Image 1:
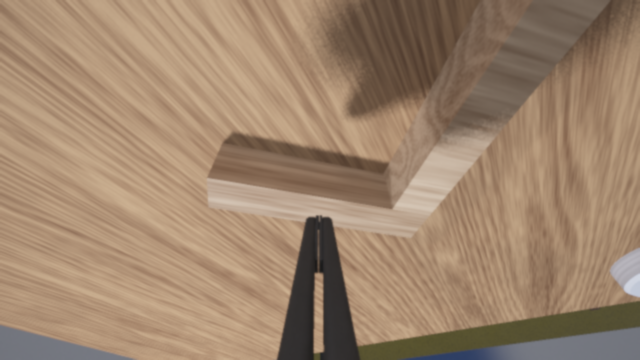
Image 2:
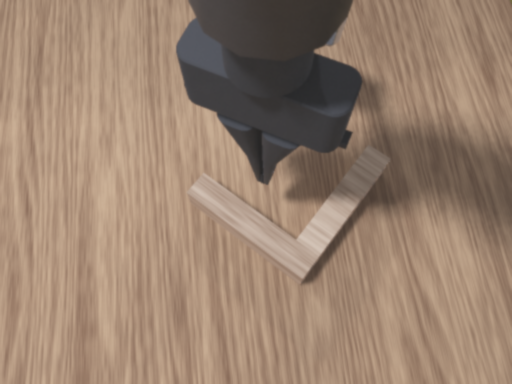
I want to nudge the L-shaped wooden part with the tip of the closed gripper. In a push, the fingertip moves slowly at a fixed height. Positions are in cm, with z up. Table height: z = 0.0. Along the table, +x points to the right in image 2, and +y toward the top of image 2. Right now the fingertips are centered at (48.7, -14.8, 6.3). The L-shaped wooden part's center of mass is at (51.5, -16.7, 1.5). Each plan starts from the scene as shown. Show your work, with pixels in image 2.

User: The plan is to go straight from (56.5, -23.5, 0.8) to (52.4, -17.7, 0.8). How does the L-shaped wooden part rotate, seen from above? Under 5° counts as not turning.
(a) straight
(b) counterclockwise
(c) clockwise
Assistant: Center of mass: (294, 216)
Path: (354, 294) to (304, 229)
Looking along the push, its line passes 0.2 cm right of the center of mass.
That leaves almost no lever to turn it.
Answer: a

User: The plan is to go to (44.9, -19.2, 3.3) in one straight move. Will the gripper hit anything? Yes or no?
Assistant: Path of the gripper's tip: (264, 178) to (220, 238)
Height above the table: 6.3 cm to 3.3 cm
Nothing is in the way.
Answer: No
